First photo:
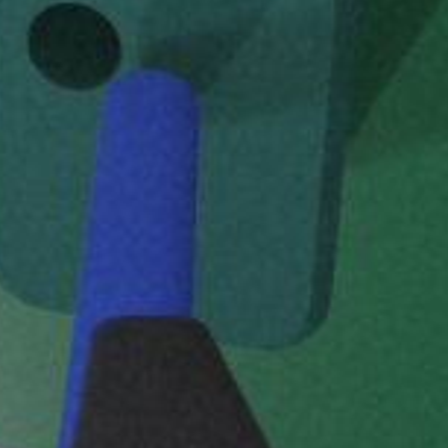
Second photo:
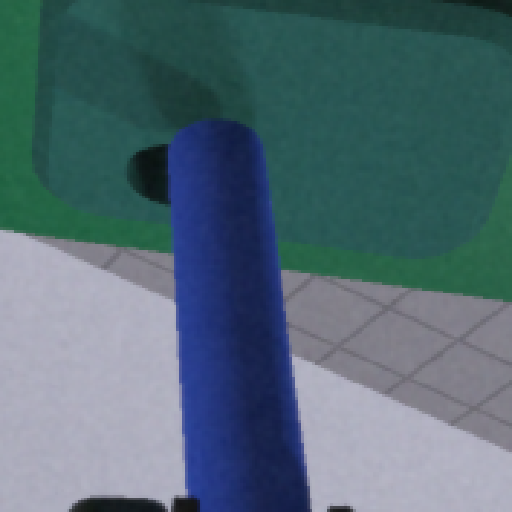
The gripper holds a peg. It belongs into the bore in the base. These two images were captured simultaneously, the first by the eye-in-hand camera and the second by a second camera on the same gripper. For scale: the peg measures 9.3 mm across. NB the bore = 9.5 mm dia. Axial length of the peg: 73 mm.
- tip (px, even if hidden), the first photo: (150, 106)
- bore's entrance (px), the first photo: (73, 46)
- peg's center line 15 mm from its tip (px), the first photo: (142, 207)
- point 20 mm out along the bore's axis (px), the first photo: (26, 151)
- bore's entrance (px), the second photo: (172, 175)
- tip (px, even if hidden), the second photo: (215, 149)
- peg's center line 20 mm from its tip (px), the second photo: (230, 311)
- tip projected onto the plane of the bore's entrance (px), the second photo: (216, 126)
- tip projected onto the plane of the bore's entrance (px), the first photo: (155, 91)

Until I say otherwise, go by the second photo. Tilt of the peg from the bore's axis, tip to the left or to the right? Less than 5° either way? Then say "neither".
left

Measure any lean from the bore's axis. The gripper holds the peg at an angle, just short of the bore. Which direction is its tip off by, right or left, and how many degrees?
Left, 6.2 degrees

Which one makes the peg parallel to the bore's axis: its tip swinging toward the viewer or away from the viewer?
toward

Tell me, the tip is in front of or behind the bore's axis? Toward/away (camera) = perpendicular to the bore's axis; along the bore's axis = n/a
in front

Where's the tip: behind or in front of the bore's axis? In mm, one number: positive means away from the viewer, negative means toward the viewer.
-8.1

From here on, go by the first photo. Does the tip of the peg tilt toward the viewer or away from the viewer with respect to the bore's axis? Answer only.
toward

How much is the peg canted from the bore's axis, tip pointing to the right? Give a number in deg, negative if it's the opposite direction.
-8.0

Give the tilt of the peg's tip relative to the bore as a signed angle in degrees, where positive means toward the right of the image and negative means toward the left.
-8.0°
